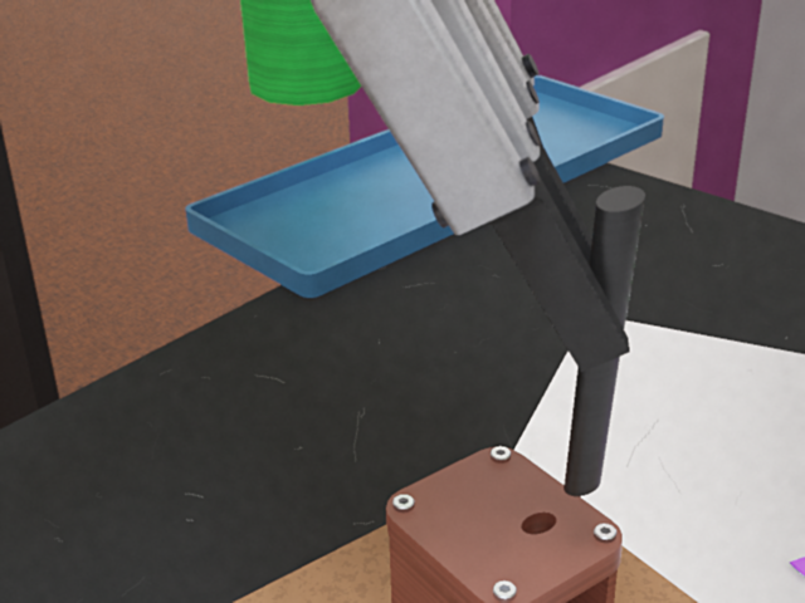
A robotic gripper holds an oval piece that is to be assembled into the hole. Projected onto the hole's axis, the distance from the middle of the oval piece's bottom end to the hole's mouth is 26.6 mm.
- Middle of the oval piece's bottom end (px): [582, 484]
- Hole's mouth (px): [538, 523]
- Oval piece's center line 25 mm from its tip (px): [591, 413]
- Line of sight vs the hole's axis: 48.8°
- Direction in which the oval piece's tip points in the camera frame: [0.03, 0.70, 0.72]
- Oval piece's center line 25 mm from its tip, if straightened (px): [589, 392]
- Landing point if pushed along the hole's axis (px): [575, 572]
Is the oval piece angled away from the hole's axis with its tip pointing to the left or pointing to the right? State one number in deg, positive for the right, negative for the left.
-1.7
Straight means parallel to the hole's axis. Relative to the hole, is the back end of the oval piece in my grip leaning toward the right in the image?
Yes
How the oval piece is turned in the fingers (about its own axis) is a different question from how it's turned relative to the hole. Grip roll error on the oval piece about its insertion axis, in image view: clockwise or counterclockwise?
counterclockwise
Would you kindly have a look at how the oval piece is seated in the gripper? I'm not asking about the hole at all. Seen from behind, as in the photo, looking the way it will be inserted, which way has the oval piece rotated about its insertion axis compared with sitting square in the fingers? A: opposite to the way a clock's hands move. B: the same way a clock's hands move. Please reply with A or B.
A
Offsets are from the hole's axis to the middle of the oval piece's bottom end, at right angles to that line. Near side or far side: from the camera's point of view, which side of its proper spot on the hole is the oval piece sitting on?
Near side
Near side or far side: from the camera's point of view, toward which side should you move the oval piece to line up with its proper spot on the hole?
Far side
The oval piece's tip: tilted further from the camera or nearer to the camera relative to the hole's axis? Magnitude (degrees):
Further, 14.4°
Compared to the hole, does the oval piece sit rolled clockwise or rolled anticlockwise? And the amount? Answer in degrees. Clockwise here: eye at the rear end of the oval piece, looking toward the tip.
Clockwise, 10.8°
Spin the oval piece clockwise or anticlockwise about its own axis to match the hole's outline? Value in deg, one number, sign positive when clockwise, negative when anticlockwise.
-10.8
